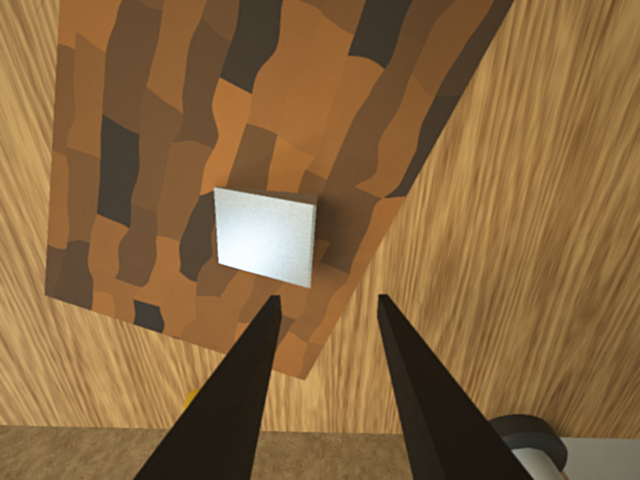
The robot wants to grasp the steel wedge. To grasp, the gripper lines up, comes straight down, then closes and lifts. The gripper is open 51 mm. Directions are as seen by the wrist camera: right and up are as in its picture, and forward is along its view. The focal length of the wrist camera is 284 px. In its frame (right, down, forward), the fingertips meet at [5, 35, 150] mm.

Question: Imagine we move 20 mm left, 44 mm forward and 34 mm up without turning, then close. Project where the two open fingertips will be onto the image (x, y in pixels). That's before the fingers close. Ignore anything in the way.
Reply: [260, 240] and [335, 239]

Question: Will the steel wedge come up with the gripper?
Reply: No

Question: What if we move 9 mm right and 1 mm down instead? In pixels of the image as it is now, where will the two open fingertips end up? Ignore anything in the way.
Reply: [297, 306] and [393, 305]

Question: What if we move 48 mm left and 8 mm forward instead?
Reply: [198, 302] and [288, 301]

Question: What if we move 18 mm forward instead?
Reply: [285, 298] and [371, 297]

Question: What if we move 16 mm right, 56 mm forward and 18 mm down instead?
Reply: [313, 312] and [383, 311]

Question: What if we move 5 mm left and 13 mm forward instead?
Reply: [275, 300] and [364, 299]

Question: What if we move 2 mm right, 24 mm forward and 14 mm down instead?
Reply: [290, 319] and [373, 319]

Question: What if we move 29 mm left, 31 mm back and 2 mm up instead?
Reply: [202, 318] and [323, 318]
